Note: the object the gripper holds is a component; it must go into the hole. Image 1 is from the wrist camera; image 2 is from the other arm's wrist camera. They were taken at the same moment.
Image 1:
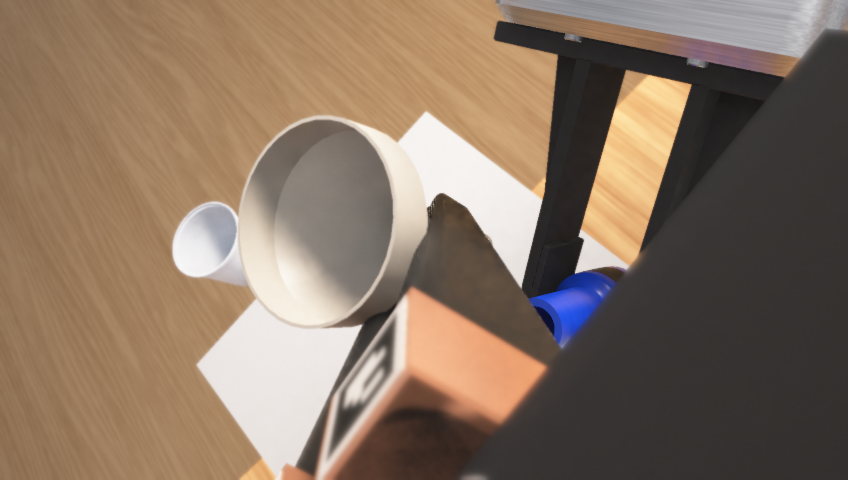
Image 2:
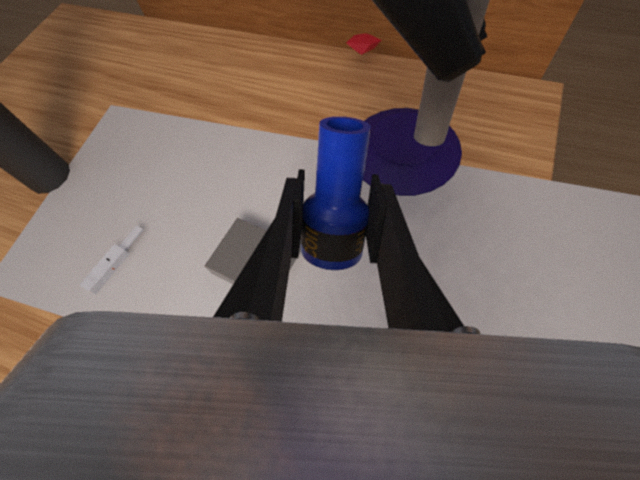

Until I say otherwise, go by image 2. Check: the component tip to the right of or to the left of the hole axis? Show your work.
Tip at (429, 137), hole at (345, 124)
Gap along the axis ≈ 3.2 mm
Pushed straight in, it lands at (426, 148)
Its miss has a component of 84.1 px to the right
Scale that way ≈ 3.43 px/mm
Offset = 84.1 / 3.43 = 24.5 mm
Answer: right

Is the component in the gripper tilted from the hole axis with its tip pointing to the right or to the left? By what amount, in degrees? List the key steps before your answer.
Tip at (429, 137)
10 mm back along its center line: (438, 102)
If it were straight, that would be at (438, 99)
The difference has a component of 0.8 px to the left
At about 4.04 px/mm, that's 0.8 / 4.04 = 0.2 mm
Its back end leans asin(0.2 / 10) = 1° that way, so its tip points to the right
Answer: 1 deg right

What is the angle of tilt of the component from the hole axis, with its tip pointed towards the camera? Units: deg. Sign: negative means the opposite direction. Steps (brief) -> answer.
Tip at (429, 137)
10 mm back along its center line: (438, 102)
If it were straight, that would be at (438, 99)
The difference has a component of 2.0 px nearer to the camera
At about 1.08 px/mm, that's 2.0 / 1.08 = 1.9 mm
Its back end leans asin(1.9 / 10) = 11° that way, so its tip points further from the camera
Answer: -11

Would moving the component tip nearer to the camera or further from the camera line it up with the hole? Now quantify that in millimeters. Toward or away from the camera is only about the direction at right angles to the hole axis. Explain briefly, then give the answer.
Image 2: tip at (429, 137), hole at (345, 124)
Image 1: tip at (480, 247), hole at (536, 326)
Let g be the gap along the axis, d the offset away from image 2's camera, and s the offset to the right in image 2
s ≈ 24.5 mm
In image 2 it looks -1.4 mm out along the axis: 0.95 g + 0.31 d - 0.03 s = -1.4
In image 1 it looks -26.0 mm across the axis (down is positive): 0.64 d - 0.77 s = -26.0
Solving: g = 2.9 mm, d = -11.1 mm
Answer: 11.1 mm further

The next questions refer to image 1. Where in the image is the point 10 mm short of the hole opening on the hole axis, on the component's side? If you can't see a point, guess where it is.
(516, 333)

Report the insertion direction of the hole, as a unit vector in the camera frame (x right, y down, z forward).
[0.64, -0.07, 0.76]

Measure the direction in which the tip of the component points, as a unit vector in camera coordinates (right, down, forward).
[0.55, 0.08, 0.83]

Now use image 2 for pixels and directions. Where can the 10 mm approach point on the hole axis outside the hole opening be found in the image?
(348, 90)

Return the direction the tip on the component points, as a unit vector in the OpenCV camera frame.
[0.00, 0.68, 0.73]

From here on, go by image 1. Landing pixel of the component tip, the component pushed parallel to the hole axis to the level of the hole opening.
(486, 246)
